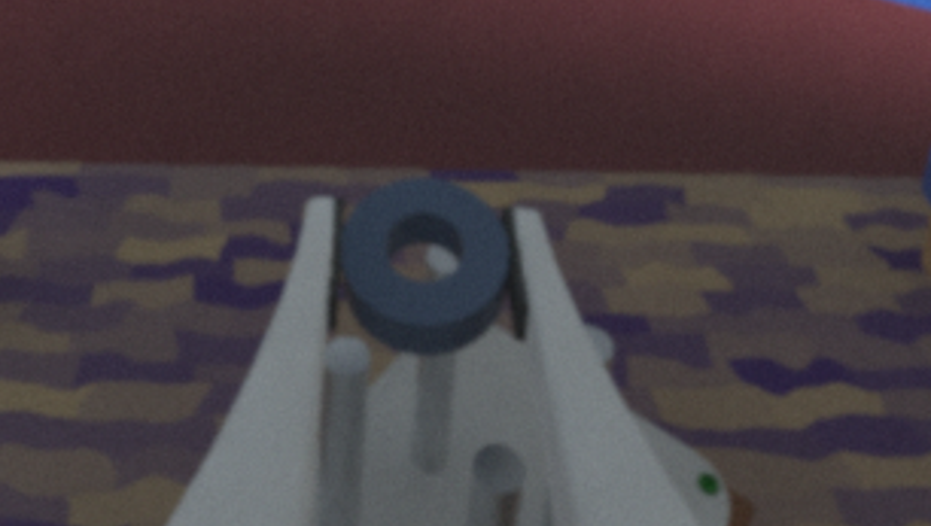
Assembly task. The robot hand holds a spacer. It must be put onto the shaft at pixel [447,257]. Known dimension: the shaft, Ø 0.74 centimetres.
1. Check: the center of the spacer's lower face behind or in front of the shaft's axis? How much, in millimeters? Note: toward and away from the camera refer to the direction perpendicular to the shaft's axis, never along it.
in front, 19.3 mm
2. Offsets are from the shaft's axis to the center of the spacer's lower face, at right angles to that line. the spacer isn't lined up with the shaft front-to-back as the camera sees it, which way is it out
forward, toward the camera
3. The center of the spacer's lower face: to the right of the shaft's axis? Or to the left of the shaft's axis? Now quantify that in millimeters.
left, 3.6 mm
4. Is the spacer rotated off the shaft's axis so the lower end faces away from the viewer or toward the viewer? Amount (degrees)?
away, 12 degrees
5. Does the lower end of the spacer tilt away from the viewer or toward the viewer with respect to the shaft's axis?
away
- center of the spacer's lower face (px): (424, 277)
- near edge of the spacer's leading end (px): (417, 356)
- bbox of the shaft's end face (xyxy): [426, 242, 467, 272]
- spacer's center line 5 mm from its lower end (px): (424, 256)
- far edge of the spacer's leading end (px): (430, 209)
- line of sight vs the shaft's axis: 48 degrees
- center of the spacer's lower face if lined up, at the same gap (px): (452, 197)
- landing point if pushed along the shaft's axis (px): (418, 342)
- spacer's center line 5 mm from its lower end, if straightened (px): (426, 251)
